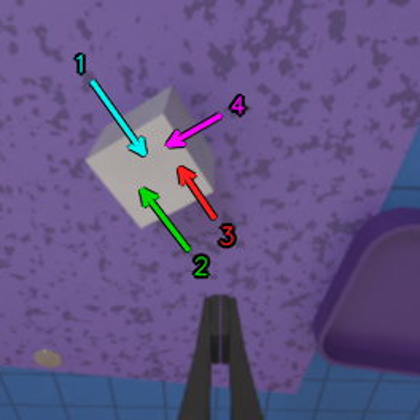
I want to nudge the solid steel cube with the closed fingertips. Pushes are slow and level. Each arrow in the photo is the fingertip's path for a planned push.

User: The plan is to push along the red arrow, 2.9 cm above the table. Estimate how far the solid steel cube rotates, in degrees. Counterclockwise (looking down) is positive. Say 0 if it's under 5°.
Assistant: 13
